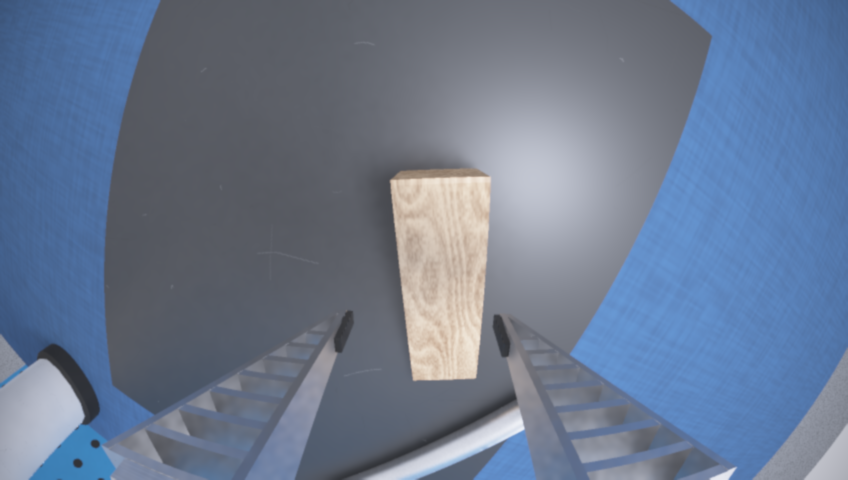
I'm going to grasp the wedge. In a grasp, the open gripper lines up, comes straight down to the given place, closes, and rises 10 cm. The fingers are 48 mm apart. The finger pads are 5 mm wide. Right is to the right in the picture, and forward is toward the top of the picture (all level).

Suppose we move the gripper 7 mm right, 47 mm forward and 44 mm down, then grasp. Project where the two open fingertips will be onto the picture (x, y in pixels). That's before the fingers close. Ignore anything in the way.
(386, 169) and (498, 172)

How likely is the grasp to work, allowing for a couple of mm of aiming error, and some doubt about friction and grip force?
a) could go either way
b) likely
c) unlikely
a

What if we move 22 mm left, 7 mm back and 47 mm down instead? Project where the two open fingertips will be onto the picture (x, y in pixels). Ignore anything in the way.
(329, 284) and (429, 287)

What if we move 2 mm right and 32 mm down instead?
(373, 282) and (485, 285)

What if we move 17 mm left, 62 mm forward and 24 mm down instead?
(315, 135) and (443, 134)

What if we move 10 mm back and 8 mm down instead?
(360, 330) and (487, 333)
